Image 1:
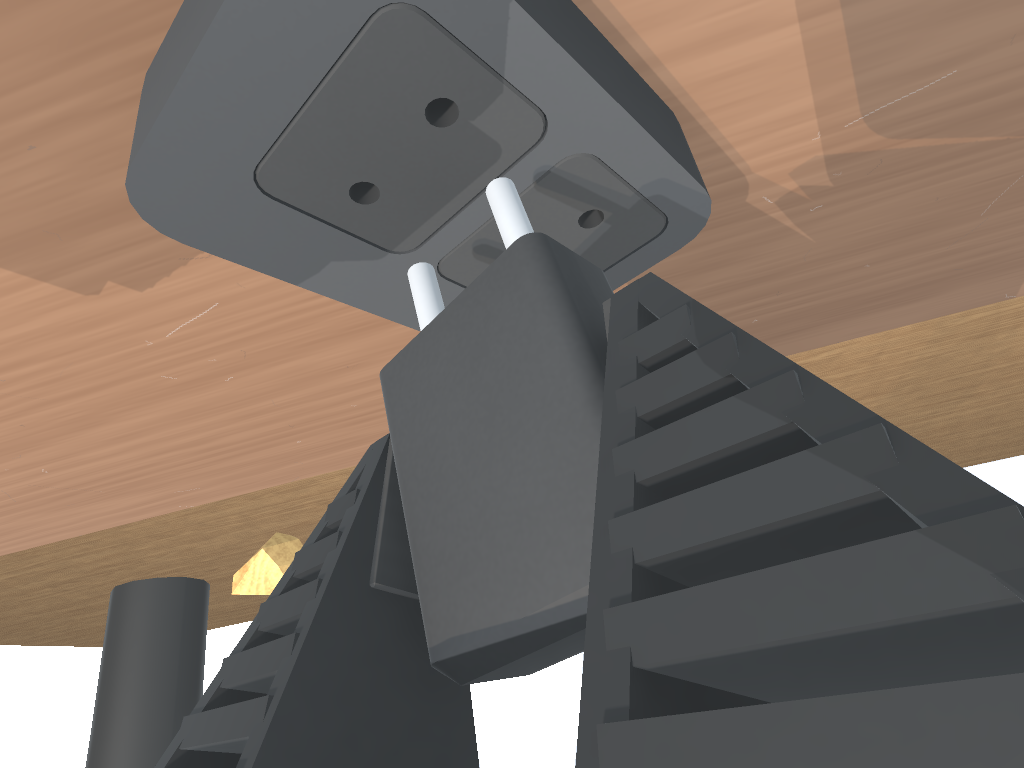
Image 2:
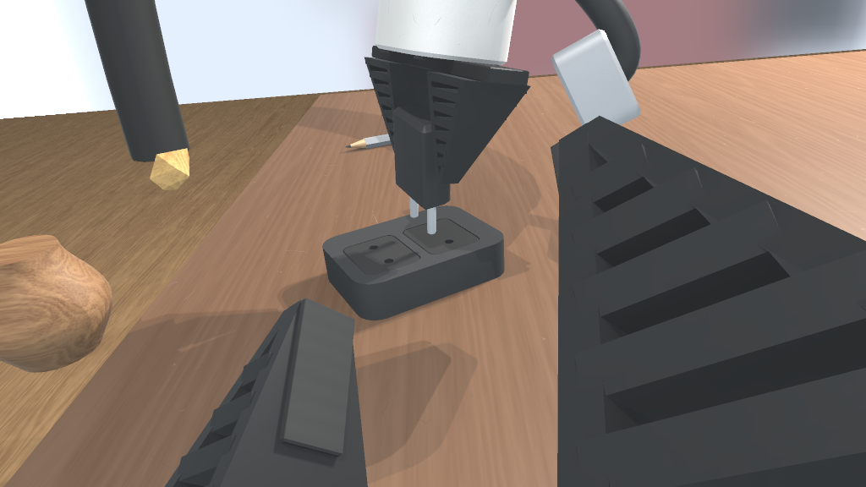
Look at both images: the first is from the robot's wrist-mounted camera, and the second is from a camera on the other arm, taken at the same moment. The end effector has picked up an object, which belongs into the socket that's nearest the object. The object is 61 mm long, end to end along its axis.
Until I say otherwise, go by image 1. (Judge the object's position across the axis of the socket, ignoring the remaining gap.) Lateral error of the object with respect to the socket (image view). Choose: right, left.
Right
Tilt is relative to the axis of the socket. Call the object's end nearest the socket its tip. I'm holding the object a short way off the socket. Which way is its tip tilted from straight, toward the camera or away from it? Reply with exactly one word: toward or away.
away
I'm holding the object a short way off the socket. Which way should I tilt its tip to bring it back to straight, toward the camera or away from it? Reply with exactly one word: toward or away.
toward
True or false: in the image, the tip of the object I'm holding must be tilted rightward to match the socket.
True
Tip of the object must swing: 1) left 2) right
2
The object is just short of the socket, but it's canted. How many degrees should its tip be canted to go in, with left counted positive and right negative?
-6°
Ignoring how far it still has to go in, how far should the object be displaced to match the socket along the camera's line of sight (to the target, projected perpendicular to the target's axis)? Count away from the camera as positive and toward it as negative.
-7.0 mm
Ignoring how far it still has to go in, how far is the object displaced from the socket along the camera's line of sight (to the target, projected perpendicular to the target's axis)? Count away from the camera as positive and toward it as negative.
+7.0 mm
